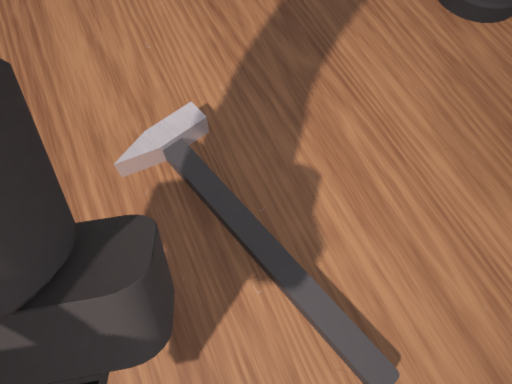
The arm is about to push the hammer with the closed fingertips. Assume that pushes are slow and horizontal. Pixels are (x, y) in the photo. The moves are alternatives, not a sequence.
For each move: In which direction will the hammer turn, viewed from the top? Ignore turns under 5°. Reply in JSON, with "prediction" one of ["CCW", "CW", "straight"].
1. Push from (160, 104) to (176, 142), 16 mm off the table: {"prediction": "straight"}
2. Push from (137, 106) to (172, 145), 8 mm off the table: {"prediction": "straight"}
